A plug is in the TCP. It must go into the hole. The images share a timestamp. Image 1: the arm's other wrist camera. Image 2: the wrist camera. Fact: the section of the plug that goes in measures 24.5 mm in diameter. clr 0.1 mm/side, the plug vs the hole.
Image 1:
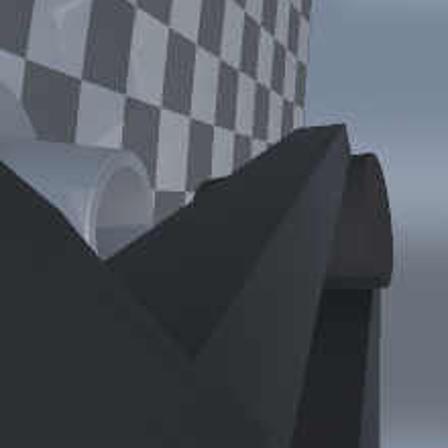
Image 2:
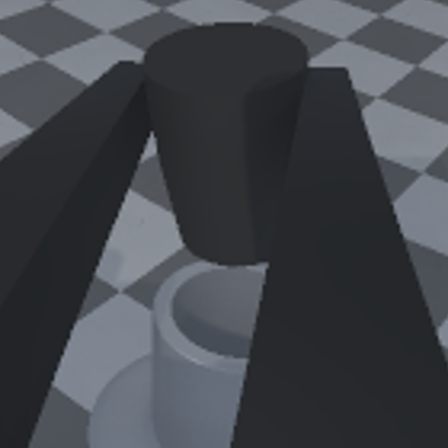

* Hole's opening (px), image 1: (123, 225)
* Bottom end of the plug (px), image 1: (212, 231)
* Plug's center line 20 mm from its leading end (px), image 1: (308, 226)
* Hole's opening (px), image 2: (238, 310)
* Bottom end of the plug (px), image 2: (240, 229)
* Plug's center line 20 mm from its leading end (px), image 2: (231, 132)
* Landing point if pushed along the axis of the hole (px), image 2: (232, 310)
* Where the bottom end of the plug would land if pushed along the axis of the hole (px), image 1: (122, 221)

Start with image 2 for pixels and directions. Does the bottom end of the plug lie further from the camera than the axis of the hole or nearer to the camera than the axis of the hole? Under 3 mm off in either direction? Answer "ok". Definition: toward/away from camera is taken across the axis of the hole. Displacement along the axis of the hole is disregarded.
ok

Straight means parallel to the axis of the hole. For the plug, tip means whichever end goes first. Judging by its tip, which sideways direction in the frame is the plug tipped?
Right

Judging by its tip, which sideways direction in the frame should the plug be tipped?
Left

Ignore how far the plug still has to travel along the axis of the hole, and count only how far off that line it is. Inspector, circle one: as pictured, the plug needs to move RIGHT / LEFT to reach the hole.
Right

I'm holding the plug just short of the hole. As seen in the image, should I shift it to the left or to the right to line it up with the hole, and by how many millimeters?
To the right, 1.0 mm

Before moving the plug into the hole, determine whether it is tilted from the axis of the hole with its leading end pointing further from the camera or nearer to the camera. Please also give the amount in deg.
Nearer, 1°

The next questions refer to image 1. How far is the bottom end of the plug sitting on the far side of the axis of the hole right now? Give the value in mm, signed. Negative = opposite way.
-0.6

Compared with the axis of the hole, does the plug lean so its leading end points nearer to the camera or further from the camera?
Further
